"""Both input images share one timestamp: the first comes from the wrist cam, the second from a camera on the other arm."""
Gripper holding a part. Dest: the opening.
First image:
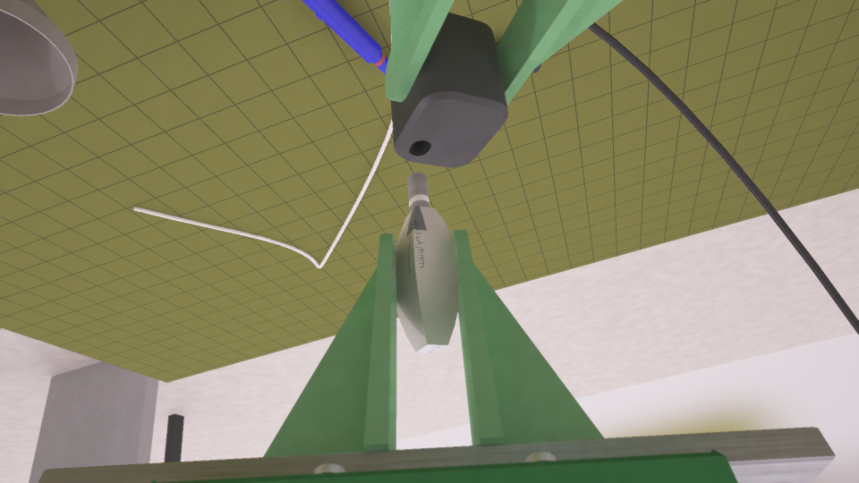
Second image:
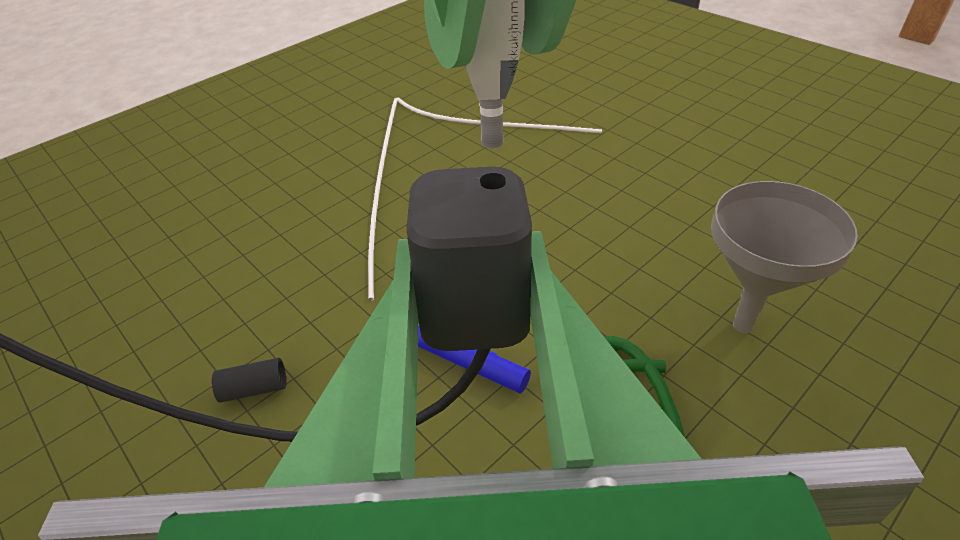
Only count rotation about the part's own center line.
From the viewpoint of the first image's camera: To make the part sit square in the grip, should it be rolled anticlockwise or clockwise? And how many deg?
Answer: Anticlockwise, 24°
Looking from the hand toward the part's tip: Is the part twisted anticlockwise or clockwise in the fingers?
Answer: Clockwise
